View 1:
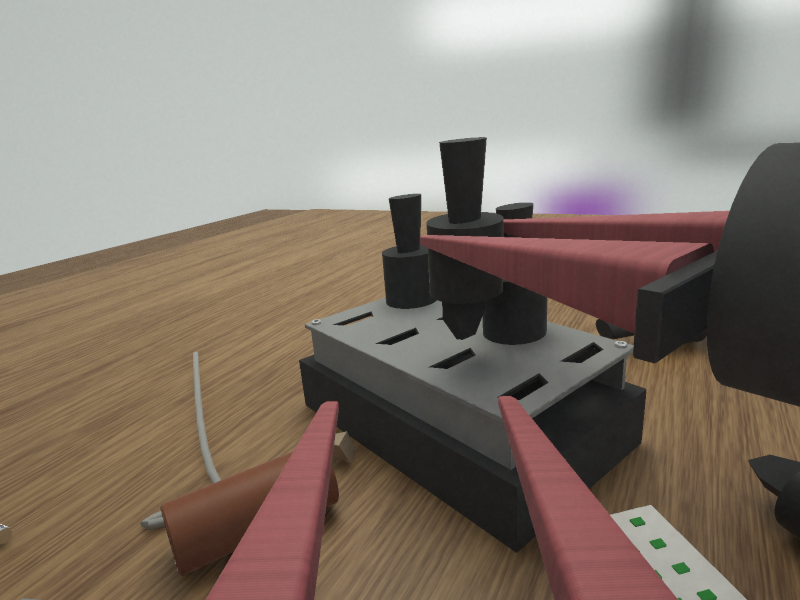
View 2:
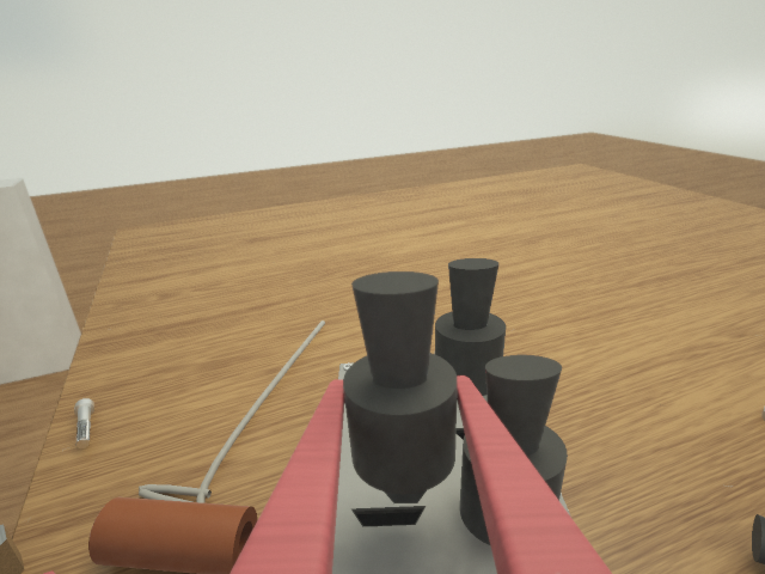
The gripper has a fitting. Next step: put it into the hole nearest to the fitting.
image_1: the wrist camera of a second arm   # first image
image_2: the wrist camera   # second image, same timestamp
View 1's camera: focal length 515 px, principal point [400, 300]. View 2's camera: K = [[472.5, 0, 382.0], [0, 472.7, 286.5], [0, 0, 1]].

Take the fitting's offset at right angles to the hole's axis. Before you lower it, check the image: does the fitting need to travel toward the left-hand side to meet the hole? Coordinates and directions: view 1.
Yes
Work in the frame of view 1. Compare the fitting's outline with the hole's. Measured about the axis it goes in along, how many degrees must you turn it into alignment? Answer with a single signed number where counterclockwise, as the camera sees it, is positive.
+3 degrees
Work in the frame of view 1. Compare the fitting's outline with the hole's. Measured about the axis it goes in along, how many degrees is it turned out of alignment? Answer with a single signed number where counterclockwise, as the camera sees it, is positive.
-3 degrees
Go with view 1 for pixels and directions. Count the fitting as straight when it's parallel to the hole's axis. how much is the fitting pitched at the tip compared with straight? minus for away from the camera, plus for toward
-2°
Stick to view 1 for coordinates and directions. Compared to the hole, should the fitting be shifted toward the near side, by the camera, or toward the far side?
Toward the near side, 4 mm.
